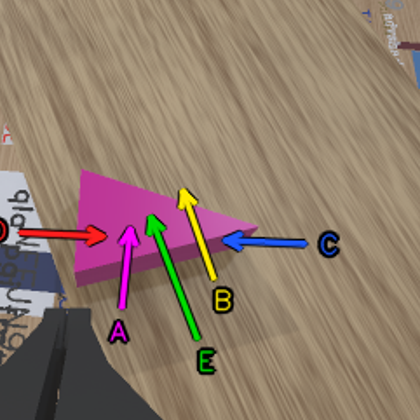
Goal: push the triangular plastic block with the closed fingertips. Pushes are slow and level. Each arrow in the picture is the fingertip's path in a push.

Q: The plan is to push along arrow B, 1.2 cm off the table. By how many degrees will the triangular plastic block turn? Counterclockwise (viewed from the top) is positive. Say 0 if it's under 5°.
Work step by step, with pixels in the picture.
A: The push goes from (213, 278) to (183, 191).
In the picture, it goes mostly up.
The center of mass is at (135, 231). Projected to the push's height, it's at (134, 235).
The push's line passes right of the center of mass.
Pushing up, right of the center of mass, turns it counterclockwise.
Answer: 44
